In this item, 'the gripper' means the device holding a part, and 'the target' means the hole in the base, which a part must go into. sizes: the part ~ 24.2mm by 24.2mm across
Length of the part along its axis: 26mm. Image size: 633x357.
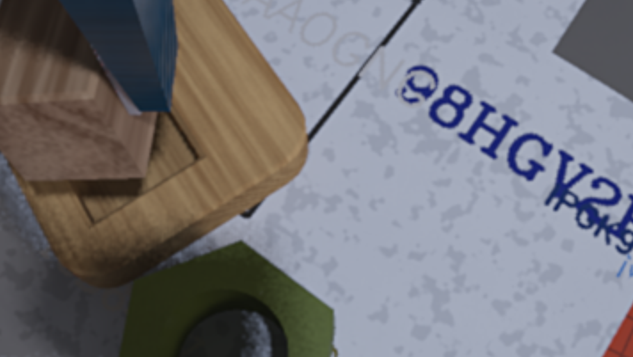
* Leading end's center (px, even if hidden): (98, 126)
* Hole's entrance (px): (115, 139)
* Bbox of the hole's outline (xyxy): [37, 61, 199, 222]
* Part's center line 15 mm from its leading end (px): (66, 78)
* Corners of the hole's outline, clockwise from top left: (37, 123), (140, 61), (199, 155), (90, 222)
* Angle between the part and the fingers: 12 degrees
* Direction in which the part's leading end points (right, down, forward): [0.14, 0.56, 0.82]
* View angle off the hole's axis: 28 degrees
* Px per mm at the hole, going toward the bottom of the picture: 4.3
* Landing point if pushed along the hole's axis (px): (126, 168)

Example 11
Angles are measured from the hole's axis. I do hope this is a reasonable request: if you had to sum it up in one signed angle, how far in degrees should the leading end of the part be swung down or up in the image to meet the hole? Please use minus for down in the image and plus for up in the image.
+10°

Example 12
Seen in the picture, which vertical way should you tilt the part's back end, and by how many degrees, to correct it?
Down, 10°

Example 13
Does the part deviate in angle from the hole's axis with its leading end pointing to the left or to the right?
Right

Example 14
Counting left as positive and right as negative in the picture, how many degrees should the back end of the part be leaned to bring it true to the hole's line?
-8°

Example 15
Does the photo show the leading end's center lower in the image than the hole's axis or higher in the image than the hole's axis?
Lower

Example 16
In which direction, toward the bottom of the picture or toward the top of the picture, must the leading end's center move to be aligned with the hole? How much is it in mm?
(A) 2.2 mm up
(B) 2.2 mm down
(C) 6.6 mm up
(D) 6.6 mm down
C

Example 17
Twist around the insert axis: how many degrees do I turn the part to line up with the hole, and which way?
35°, counterclockwise

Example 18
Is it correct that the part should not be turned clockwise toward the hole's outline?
Yes
